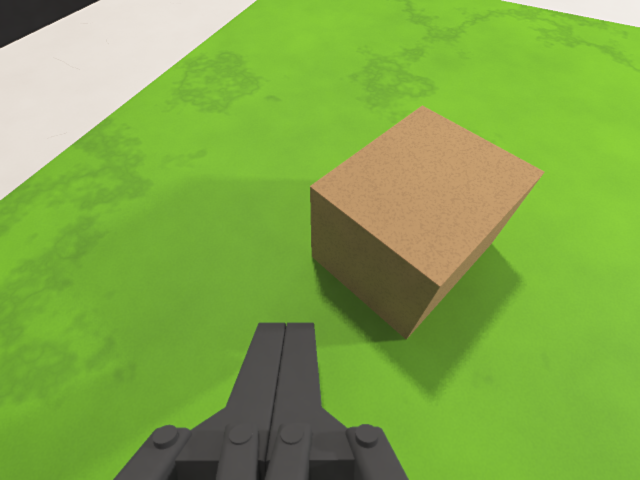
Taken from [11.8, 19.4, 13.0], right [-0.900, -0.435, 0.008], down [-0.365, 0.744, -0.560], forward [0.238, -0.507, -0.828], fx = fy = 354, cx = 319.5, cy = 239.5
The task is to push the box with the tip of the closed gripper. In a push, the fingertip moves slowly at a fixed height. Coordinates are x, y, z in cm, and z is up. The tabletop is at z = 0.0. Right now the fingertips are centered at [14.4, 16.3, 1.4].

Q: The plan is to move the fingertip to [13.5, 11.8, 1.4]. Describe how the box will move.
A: It slides, and turns clockwise by about 5° (seen from above).
